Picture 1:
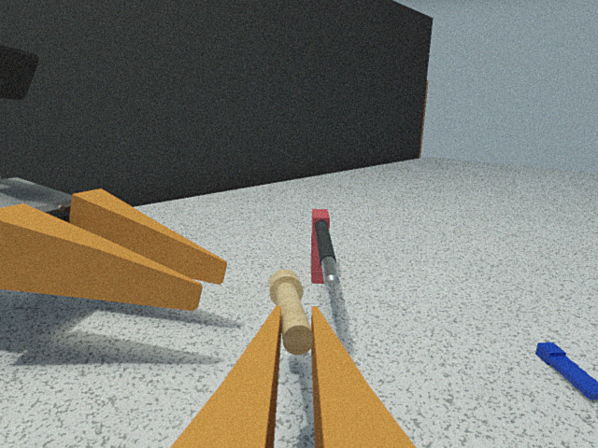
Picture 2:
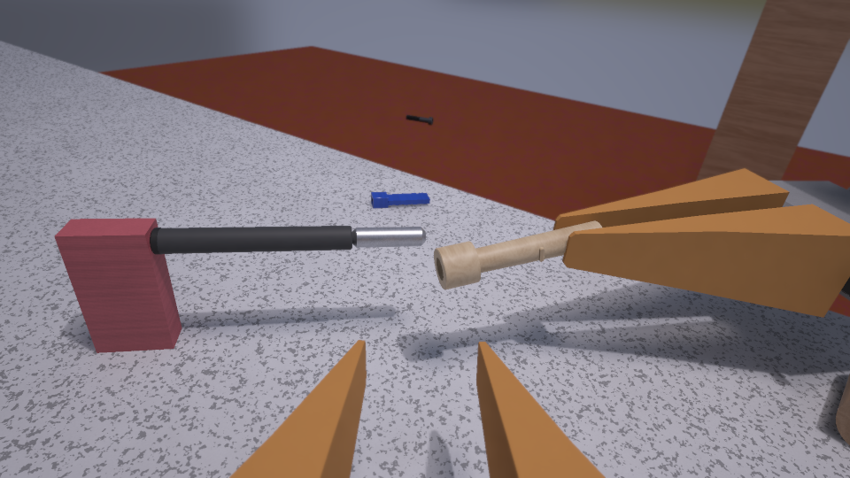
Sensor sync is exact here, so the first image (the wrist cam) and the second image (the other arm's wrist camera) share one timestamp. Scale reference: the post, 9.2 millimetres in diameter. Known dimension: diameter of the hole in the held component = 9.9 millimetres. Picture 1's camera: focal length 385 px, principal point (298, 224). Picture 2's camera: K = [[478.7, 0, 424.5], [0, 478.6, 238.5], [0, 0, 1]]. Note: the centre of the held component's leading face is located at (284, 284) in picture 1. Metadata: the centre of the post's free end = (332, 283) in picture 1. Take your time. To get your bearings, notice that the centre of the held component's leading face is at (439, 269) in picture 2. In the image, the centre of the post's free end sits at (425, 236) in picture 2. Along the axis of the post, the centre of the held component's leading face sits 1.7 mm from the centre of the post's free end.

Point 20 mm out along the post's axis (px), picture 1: (335, 300)
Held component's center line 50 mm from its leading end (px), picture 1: (292, 317)
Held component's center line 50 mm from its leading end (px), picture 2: (548, 244)
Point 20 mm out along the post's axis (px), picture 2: (466, 235)
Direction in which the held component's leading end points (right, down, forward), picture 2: [-0.96, 0.20, -0.19]
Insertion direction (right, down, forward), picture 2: [-0.98, 0.02, -0.18]
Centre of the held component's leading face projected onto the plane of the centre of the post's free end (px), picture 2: (435, 269)
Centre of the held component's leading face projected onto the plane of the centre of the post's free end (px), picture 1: (284, 282)

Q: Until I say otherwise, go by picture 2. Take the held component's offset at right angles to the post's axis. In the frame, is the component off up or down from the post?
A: down

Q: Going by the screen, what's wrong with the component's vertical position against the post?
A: It's low

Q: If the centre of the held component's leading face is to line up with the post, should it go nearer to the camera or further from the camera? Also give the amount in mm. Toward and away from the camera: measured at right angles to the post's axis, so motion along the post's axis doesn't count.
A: Further, 23 mm

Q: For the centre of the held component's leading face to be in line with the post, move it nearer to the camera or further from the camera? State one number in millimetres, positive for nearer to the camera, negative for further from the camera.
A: -23

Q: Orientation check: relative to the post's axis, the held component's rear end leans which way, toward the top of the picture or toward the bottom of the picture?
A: Up

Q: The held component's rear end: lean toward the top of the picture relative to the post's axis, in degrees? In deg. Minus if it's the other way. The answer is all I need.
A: +11

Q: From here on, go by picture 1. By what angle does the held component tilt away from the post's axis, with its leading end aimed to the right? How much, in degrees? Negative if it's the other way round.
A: -7

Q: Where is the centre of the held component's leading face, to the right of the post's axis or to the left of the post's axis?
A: Left
